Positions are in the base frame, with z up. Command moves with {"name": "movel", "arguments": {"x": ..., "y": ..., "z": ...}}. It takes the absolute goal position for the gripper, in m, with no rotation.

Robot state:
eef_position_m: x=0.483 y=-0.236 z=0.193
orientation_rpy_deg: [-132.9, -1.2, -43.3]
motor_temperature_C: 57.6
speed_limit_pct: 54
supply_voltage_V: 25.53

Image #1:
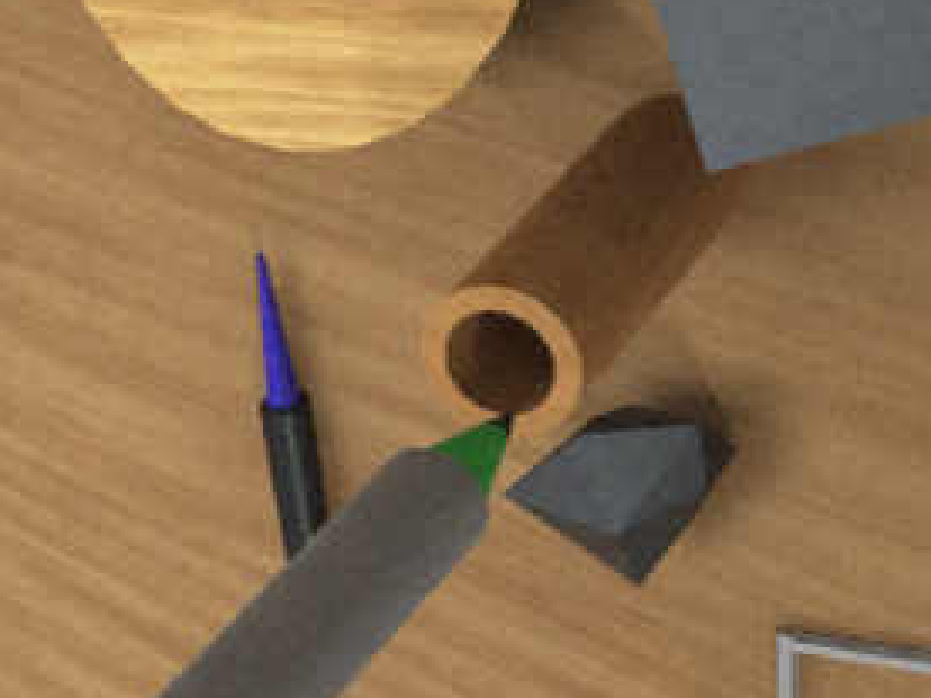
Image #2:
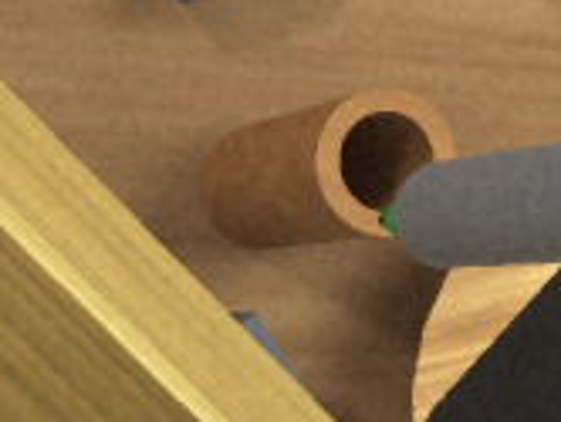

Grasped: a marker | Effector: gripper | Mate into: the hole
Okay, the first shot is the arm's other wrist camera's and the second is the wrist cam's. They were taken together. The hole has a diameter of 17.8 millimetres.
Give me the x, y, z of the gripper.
x=0.483 y=-0.236 z=0.193
